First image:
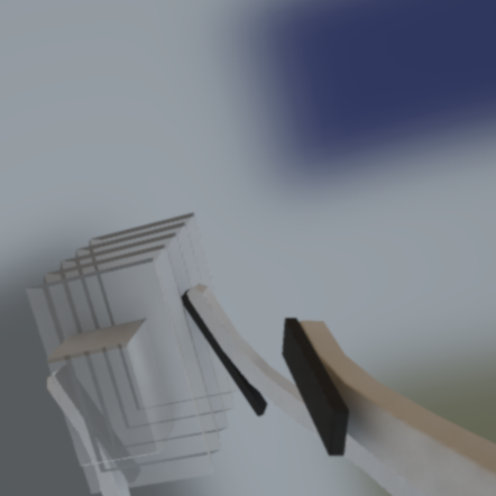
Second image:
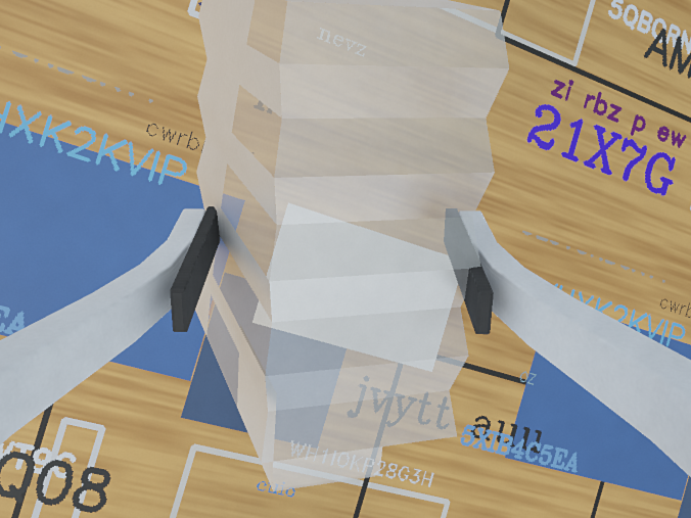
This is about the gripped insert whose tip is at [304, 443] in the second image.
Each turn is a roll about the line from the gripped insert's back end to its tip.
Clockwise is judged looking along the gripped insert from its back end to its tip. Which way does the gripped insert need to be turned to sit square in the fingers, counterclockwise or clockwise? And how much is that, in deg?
clockwise, 19°
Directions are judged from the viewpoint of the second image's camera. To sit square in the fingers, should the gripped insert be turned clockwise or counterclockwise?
clockwise
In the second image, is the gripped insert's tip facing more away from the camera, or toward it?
away
